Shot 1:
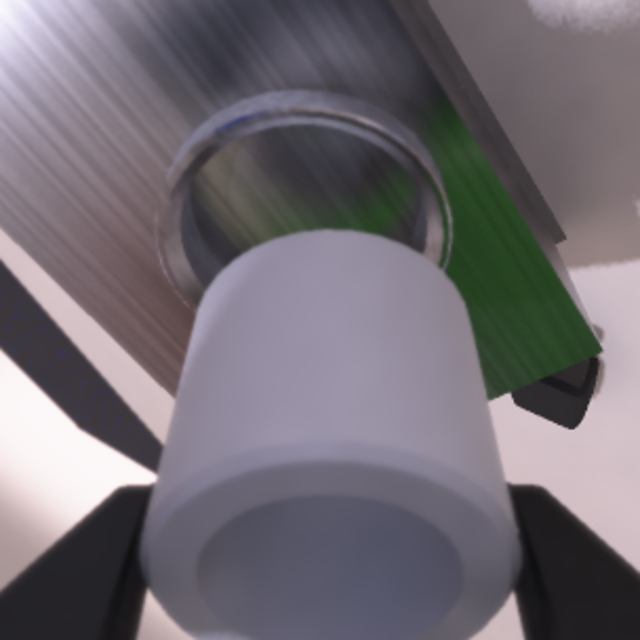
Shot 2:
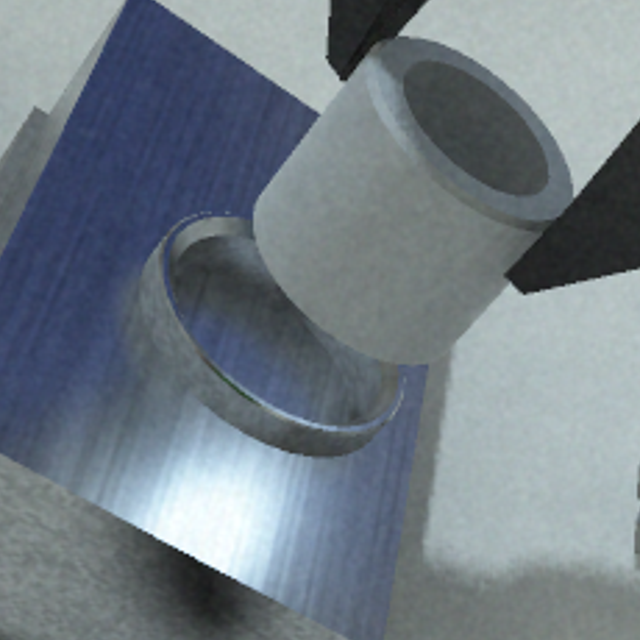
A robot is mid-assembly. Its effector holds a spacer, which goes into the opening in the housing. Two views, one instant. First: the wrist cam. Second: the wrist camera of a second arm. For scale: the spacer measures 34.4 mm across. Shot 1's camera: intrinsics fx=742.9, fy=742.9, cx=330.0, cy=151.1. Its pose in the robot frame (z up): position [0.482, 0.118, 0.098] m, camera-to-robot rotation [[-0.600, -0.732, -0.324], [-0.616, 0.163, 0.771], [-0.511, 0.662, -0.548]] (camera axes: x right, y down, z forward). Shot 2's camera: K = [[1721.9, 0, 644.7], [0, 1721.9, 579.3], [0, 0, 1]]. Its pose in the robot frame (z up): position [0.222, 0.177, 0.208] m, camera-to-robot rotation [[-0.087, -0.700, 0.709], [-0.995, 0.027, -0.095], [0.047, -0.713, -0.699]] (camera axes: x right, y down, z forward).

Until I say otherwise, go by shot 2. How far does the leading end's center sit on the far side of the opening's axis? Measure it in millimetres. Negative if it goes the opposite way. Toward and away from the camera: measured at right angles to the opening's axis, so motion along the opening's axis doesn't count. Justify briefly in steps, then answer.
Shot 2: leading end at [358, 270], opening at [288, 319]
Shot 1: leading end at [332, 343], opening at [303, 242]
Let g be the gap along the axis, d the offset away from shot 2's camera, and s the offset to the right in shot 2
s ≈ 3.1 mm
In shot 2 it looks 12.0 mm out along the axis: 0.82 g + 0.57 d = 12.0
In shot 1 it looks 12.2 mm out along the axis: 0.58 g - 0.76 d - 0.29 s = 12.2
Solving: g = 17.4 mm, d = -4.0 mm
=> -4.0
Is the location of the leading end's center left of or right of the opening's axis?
Right
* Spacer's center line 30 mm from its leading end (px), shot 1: [329, 580]
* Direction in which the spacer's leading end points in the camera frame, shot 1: [0.01, -0.49, 0.87]
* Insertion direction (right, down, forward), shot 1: [0.00, -0.47, 0.88]
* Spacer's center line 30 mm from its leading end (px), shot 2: [477, 128]
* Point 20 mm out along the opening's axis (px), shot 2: [361, 234]
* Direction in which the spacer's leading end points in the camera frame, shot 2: [-0.63, 0.54, 0.55]
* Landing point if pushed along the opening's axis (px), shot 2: [294, 345]
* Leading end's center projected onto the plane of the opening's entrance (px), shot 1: [332, 259]
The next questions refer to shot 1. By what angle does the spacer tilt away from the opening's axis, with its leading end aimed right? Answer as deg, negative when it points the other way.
1
